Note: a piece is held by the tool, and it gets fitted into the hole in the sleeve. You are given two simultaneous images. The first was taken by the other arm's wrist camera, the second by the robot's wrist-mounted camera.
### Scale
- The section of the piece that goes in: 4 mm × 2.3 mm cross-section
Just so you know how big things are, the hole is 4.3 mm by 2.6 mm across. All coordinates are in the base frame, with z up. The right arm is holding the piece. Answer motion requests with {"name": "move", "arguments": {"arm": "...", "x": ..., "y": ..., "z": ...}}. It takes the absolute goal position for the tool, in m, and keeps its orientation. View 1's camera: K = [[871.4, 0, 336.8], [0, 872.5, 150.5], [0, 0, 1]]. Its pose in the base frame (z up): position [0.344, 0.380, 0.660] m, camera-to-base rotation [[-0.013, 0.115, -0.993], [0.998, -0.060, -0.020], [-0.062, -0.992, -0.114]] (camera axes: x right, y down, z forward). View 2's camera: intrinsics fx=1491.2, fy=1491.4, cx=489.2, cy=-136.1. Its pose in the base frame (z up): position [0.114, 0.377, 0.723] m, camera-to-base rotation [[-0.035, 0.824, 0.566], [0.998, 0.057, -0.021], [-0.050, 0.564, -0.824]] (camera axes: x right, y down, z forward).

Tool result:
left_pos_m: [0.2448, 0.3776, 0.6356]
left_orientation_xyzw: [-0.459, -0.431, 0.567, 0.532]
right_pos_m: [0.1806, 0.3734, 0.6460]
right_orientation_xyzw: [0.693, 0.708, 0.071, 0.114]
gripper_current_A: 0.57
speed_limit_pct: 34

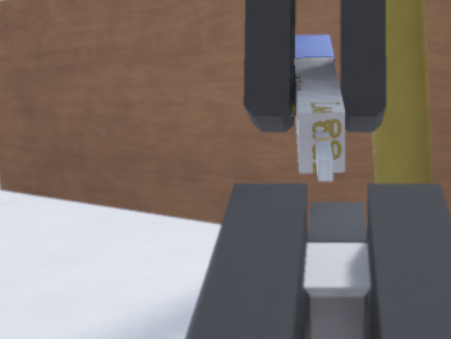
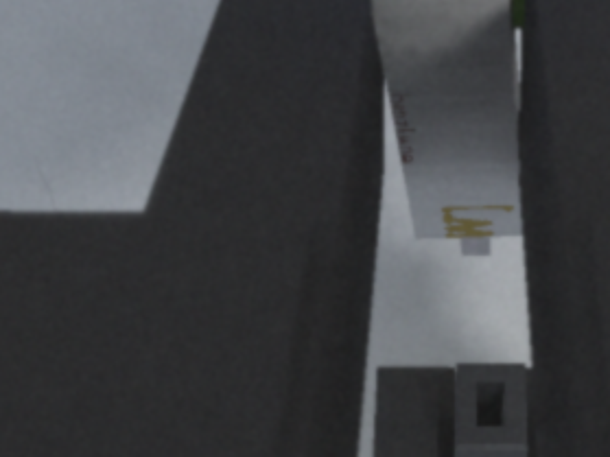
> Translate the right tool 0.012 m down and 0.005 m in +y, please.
{"name": "move", "arguments": {"arm": "right", "x": 0.1806, "y": 0.3784, "z": 0.6340}}

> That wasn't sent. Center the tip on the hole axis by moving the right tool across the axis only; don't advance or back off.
{"name": "move", "arguments": {"arm": "right", "x": 0.1809, "y": 0.3754, "z": 0.6476}}
